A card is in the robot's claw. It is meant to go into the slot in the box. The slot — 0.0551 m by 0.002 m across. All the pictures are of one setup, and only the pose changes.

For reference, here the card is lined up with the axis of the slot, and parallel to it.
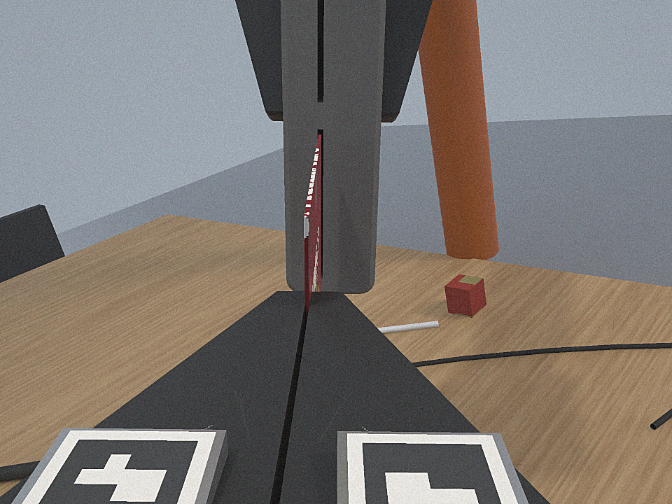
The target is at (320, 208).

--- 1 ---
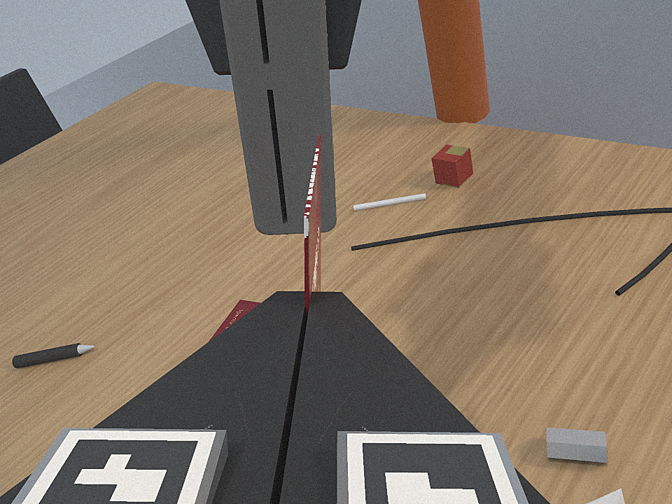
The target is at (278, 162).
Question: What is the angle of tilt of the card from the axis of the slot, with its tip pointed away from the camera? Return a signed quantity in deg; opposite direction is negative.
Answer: 15.5

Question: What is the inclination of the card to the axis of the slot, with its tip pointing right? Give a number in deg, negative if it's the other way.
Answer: 2.7

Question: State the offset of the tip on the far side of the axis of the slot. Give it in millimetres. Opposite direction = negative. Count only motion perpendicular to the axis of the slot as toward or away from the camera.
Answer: 5.1

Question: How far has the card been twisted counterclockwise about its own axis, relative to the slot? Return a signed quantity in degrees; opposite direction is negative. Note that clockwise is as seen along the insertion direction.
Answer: -3.4

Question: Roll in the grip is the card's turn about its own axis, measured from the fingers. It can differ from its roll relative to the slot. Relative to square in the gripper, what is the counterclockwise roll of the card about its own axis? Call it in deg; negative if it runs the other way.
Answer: 0.0
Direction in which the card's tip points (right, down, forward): [0.00, -0.36, 0.93]

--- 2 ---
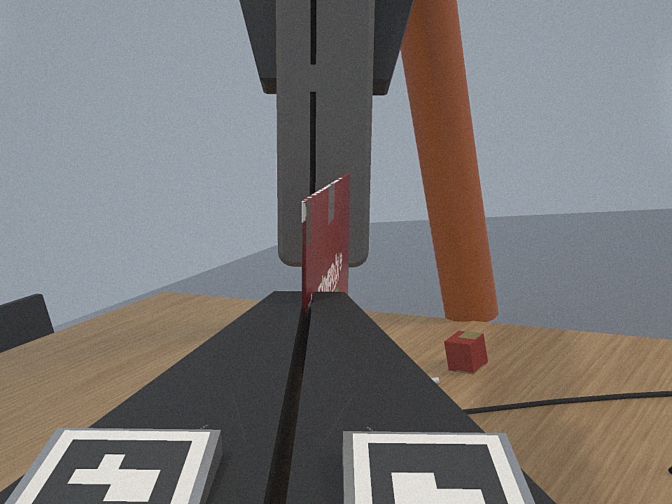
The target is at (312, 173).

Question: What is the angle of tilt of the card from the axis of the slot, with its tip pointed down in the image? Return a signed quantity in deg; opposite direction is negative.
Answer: 0.2

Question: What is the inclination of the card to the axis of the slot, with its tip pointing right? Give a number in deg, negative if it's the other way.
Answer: 7.0

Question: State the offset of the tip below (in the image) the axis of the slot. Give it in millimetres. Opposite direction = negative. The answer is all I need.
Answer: 26.5

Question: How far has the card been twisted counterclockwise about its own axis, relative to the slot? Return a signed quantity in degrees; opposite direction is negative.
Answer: 0.0

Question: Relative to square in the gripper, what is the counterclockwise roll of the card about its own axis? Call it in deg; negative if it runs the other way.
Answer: 0.0
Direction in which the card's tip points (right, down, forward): [0.12, -0.19, 0.97]

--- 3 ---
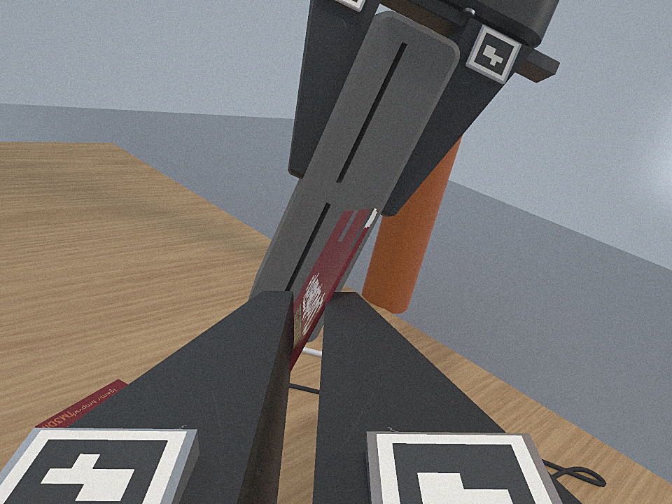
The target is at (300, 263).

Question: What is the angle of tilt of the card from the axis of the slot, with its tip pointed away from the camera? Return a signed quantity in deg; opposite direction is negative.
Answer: 18.3

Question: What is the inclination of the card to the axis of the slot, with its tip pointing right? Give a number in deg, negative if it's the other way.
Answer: -0.9

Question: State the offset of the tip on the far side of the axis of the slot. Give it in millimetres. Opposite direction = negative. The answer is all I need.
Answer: -6.8

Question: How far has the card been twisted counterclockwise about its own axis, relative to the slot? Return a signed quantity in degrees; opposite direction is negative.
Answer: -4.3

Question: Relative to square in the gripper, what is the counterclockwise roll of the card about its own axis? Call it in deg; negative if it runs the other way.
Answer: -27.8
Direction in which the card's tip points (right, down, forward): [-0.06, -0.06, 1.00]

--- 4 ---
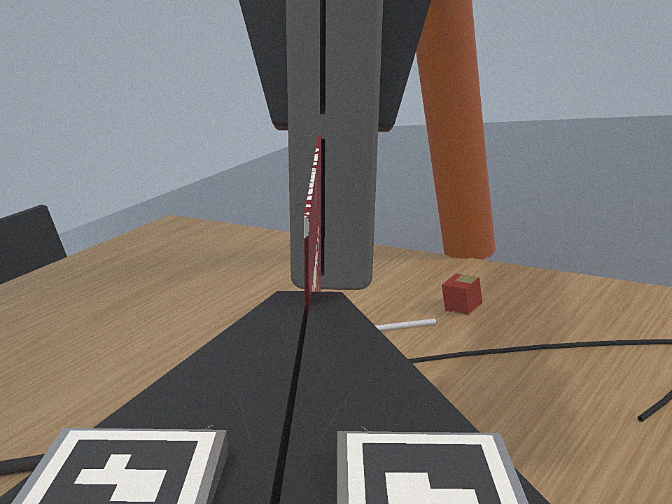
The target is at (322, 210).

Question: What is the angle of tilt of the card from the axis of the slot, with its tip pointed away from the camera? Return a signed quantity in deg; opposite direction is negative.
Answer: 0.0

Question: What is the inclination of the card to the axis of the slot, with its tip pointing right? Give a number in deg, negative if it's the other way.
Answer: 0.0

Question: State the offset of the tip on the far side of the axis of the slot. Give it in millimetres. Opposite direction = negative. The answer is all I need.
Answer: -6.1

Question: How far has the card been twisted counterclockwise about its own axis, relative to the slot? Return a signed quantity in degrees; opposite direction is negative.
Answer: 0.0

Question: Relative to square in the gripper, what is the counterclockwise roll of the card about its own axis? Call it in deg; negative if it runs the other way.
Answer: 0.0
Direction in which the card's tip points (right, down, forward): [0.00, -0.36, 0.93]

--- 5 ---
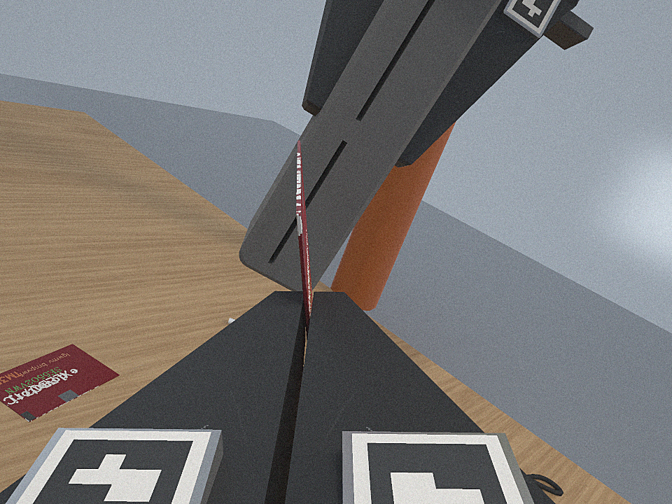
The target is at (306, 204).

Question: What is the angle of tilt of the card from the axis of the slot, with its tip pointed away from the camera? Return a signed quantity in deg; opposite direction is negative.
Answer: 1.0

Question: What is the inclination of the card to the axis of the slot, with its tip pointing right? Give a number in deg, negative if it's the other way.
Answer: -1.9

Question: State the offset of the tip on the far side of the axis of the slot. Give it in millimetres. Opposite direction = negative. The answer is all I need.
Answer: -0.2

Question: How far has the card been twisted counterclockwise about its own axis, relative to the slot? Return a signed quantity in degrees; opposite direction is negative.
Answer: 34.7

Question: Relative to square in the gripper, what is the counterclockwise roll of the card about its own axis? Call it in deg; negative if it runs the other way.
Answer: 4.0
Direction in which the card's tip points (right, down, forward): [-0.06, -0.34, 0.94]

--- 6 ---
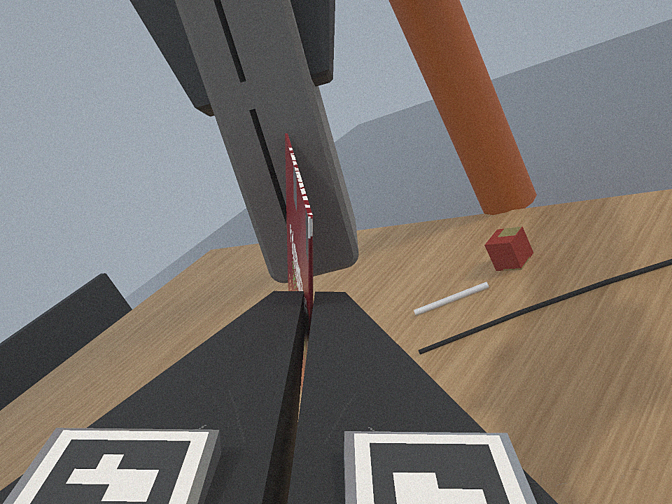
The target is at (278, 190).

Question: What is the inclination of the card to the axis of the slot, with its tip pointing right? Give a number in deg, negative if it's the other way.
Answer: -7.4

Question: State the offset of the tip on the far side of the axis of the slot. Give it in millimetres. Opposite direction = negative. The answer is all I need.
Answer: 6.5

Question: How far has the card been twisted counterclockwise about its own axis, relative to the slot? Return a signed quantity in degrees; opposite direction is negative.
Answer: -16.1

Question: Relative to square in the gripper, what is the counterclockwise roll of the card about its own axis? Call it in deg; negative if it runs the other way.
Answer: 0.0
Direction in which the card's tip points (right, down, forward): [-0.13, -0.37, 0.92]

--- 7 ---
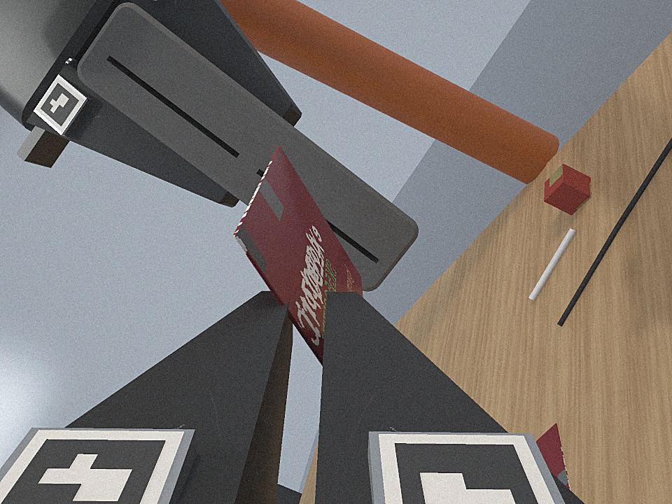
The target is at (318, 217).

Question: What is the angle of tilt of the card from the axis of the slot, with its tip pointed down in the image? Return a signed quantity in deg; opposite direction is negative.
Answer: -12.1

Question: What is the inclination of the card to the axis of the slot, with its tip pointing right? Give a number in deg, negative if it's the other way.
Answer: 2.2

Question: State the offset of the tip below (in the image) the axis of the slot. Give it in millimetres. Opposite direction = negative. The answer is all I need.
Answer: -2.4

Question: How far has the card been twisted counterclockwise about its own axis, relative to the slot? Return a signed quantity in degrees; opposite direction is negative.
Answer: -22.2

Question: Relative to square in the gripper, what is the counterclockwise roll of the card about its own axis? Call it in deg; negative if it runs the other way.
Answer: 30.9
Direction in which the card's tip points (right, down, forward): [0.00, -0.36, 0.93]
